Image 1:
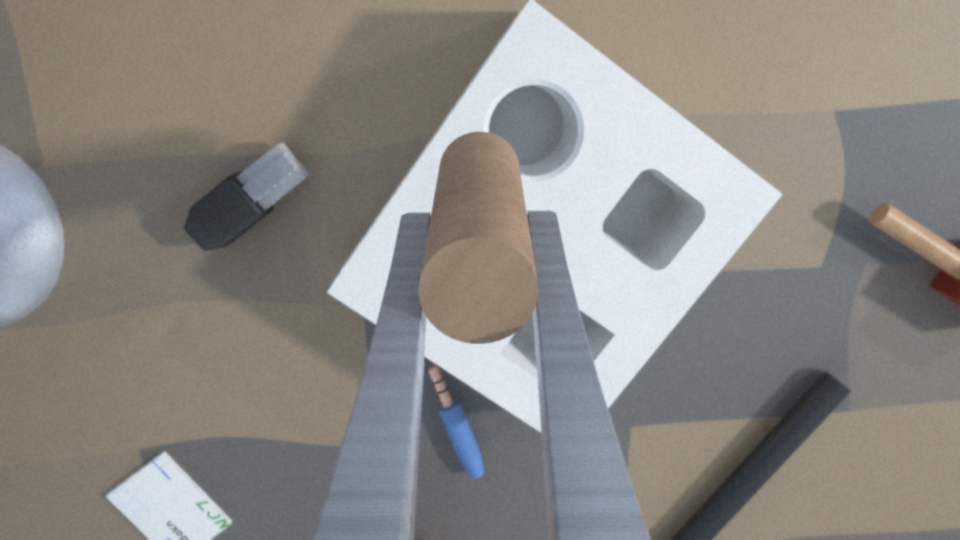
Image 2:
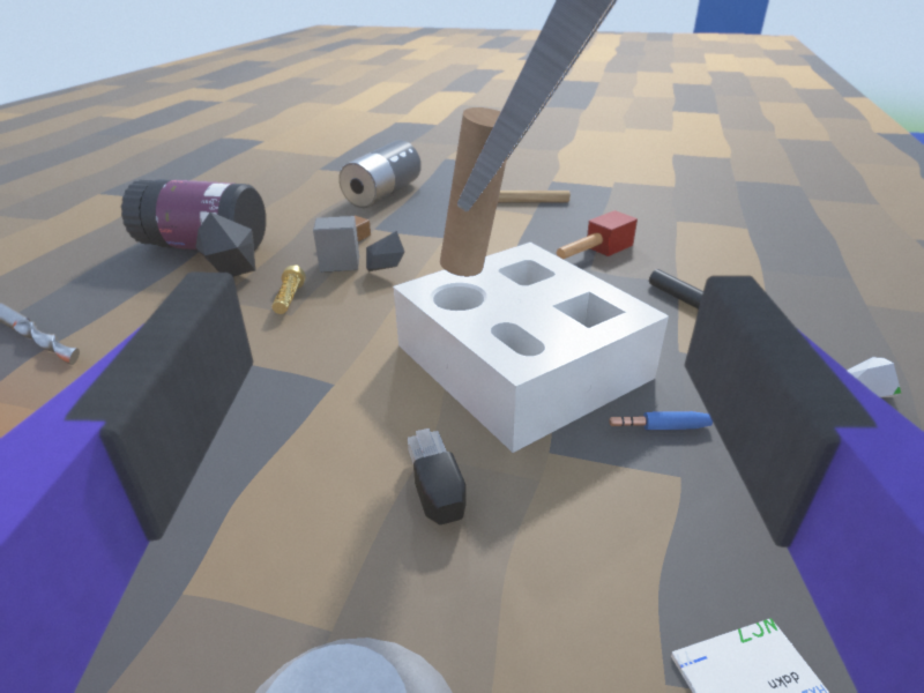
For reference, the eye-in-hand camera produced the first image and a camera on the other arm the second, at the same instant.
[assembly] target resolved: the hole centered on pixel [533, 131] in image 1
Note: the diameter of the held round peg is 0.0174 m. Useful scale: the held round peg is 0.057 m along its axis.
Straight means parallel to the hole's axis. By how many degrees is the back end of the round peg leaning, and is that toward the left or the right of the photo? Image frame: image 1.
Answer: 2°, toward the left.
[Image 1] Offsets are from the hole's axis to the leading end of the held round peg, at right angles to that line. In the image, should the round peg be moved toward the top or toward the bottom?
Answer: Top
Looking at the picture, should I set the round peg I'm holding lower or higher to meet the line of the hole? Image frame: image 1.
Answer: higher
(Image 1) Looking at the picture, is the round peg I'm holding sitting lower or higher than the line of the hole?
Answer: lower
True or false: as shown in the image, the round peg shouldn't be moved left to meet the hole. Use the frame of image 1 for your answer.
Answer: True
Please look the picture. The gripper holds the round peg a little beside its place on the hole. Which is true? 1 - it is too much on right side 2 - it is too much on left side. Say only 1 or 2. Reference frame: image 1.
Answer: 2
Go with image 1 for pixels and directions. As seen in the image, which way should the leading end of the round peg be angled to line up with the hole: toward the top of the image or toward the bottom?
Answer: bottom
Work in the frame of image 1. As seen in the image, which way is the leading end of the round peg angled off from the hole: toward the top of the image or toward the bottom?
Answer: top
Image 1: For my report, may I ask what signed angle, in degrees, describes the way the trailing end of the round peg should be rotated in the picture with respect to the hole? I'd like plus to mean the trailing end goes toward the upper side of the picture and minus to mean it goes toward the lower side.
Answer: +11°
